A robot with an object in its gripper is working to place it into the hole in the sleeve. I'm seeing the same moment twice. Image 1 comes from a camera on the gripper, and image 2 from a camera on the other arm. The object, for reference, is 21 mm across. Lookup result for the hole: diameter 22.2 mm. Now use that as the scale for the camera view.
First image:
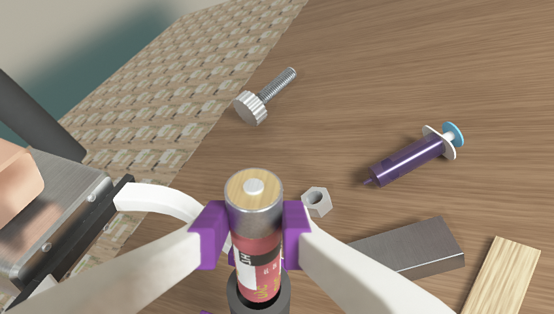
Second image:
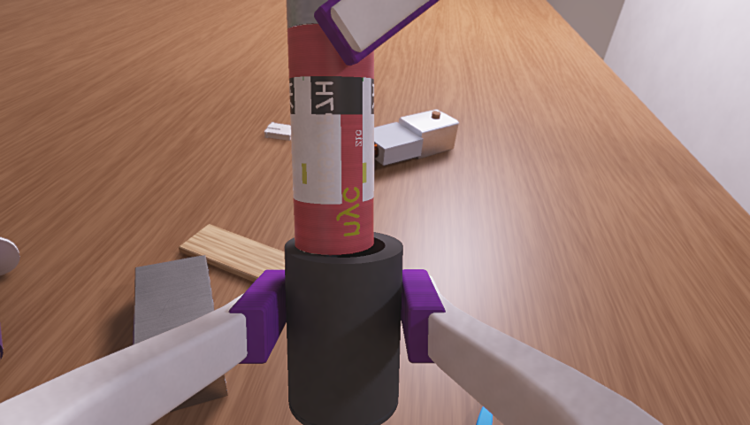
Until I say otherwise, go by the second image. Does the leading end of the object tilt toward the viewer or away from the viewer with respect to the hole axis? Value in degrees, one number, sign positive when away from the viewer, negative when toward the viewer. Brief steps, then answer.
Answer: If it were straight, the object would be seen about 73° from end-on
It's seen about 74° from end-on
Its rear end leans 74 - 73 = 1° away from the viewer, so its leading end points toward the viewer
=> -1

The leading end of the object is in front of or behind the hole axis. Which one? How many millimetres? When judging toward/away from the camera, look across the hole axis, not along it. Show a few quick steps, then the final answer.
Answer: The second image: leading end at (334, 244), hole at (344, 244)
The first image: leading end at (259, 281), hole at (258, 287)
Let g be the gap along the axis, d the offset away from the second image's camera, and s the offset to the right in the second image
s ≈ -2.6 mm
In the second image it looks 0.1 mm out along the axis: 0.96 g + 0.29 d = 0.1
In the first image it looks 0.5 mm across the axis (right is positive): 0.94 d - 0.35 s = 0.5
Solving: g = 0.2 mm, d = -0.4 mm
=> In front, 0.4 mm

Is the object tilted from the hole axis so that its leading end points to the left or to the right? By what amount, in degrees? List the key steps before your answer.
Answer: Leading end at (334, 244)
50 mm back along its center line: (331, 47)
If it were straight, that would be at (334, 47)
The difference has a component of 2.7 px to the left
At about 4.11 px/mm, that's 2.7 / 4.11 = 0.7 mm
Its rear end leans asin(0.7 / 50) = 1° that way, so its leading end points to the right
=> Right, 1 deg

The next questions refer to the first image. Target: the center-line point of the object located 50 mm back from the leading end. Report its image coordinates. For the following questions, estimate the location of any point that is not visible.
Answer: (255, 221)

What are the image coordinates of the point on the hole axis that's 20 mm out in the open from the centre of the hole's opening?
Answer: (257, 266)

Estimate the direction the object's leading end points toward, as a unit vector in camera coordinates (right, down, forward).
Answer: [-0.01, 0.73, 0.69]

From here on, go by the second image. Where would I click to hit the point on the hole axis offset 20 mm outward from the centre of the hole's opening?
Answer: (344, 170)

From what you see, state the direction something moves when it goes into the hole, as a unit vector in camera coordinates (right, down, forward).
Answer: [-0.02, 0.98, 0.22]

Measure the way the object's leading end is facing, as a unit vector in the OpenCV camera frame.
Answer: [0.00, 0.98, 0.22]

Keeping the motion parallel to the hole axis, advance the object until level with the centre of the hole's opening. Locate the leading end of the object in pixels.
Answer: (334, 245)

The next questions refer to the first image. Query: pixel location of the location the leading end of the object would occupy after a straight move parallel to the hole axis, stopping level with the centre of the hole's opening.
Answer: (259, 281)
